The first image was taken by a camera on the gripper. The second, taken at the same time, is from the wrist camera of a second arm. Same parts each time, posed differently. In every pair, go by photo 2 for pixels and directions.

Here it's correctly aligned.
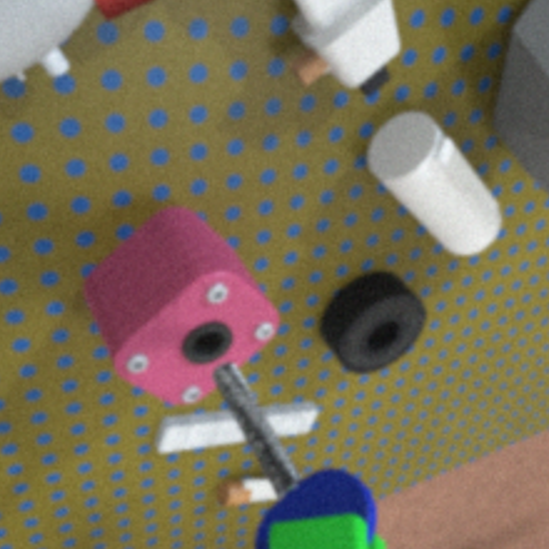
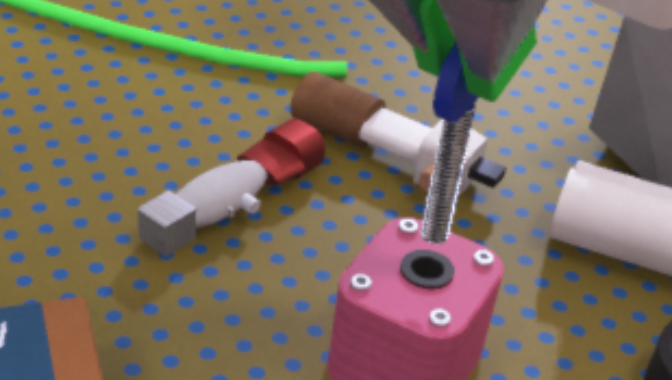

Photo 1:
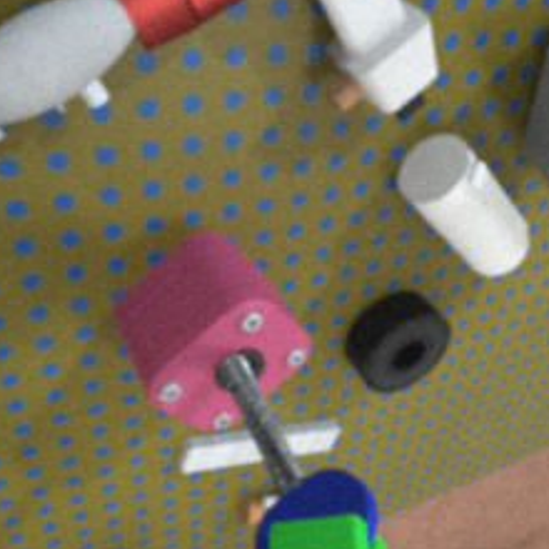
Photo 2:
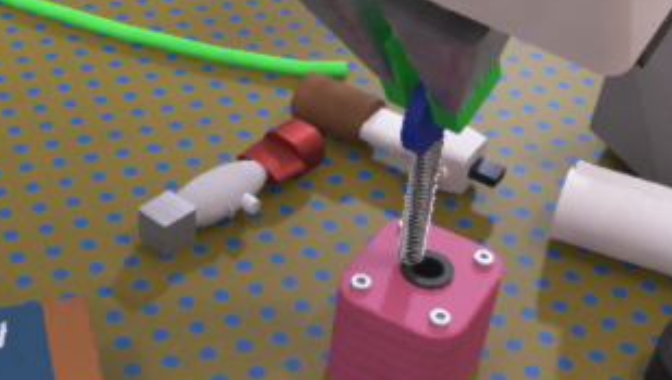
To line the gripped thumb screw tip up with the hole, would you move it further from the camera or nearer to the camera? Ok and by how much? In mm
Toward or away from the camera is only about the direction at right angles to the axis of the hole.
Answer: nearer, 2 mm
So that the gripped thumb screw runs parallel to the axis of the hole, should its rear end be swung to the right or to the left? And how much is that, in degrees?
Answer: right, 1°
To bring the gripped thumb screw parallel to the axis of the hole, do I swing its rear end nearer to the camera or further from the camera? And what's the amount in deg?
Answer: further, 3°

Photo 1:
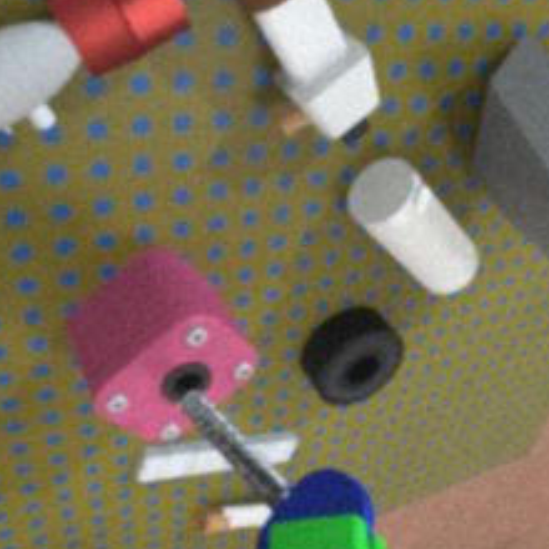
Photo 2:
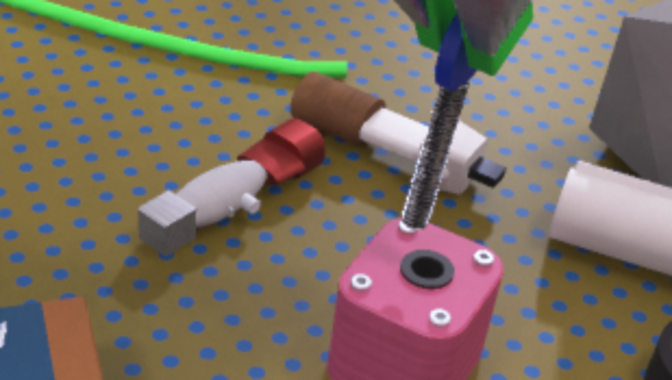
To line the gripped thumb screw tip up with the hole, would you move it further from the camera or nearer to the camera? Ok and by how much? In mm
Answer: nearer, 3 mm
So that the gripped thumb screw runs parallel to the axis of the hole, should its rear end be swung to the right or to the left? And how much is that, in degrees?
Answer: left, 5°
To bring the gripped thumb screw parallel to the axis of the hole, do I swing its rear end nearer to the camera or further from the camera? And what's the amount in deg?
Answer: nearer, 11°

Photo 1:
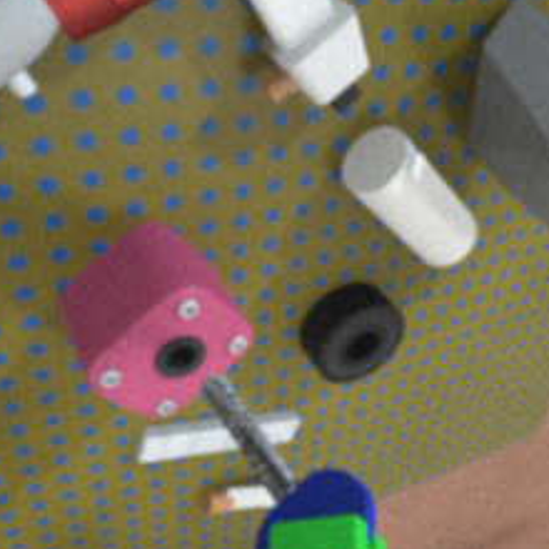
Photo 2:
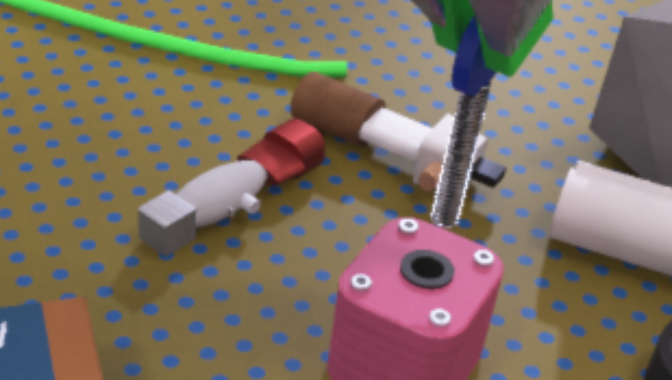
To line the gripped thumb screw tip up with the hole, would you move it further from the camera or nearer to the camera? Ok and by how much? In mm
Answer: nearer, 3 mm
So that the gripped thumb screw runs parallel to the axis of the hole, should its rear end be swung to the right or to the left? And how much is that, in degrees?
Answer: left, 1°
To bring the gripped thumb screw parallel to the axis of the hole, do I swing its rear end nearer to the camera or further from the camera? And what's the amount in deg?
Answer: nearer, 4°

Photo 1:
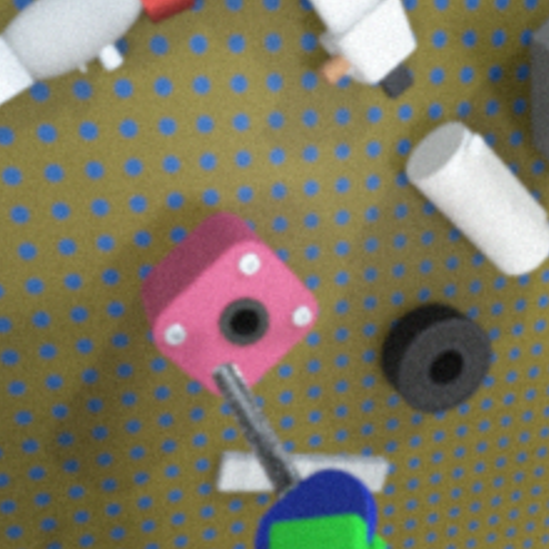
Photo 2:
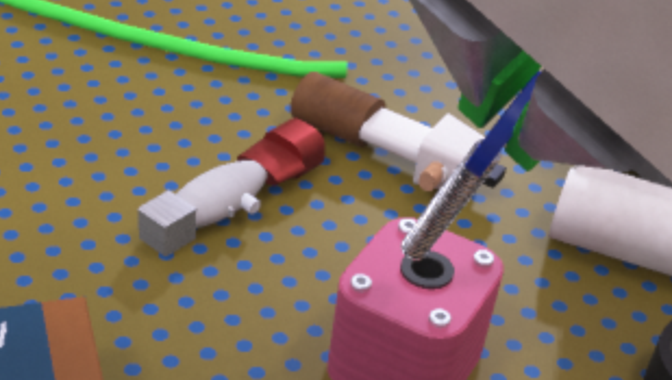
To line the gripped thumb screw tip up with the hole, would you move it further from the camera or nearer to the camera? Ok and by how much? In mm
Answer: further, 9 mm
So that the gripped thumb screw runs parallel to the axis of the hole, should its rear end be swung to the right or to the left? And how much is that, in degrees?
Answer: left, 18°
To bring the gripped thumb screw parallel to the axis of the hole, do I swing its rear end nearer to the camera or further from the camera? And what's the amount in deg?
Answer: further, 10°

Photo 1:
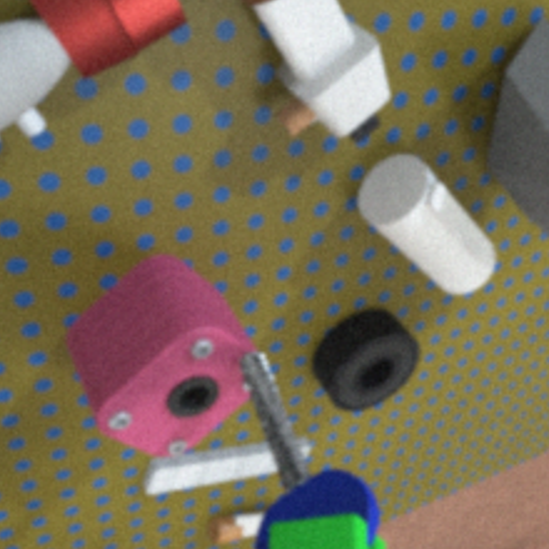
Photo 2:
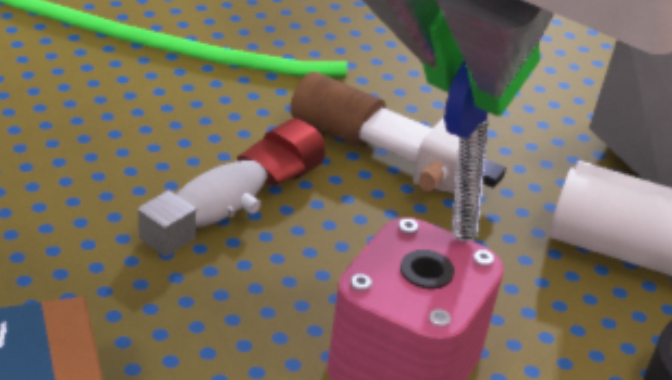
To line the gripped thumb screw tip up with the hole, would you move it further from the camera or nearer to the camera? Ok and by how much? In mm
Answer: nearer, 14 mm
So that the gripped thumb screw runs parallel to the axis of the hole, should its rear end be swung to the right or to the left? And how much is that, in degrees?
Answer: right, 6°
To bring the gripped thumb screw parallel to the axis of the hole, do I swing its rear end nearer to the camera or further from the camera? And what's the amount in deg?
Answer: further, 6°
